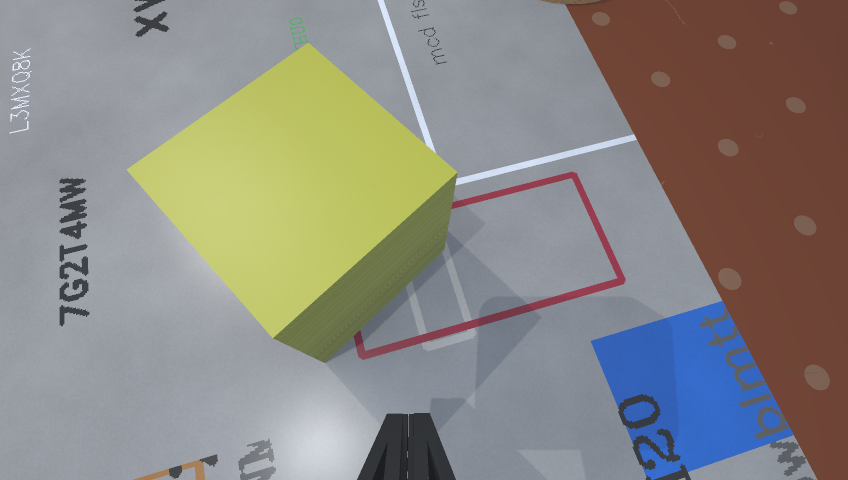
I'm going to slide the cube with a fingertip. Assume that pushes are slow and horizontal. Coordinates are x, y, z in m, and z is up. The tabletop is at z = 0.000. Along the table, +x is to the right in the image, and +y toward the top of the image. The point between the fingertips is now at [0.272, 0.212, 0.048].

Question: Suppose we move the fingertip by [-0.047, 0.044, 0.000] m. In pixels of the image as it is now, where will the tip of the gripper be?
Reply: [242, 249]

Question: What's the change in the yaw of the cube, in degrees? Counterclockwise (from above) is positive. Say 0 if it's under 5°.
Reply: -33
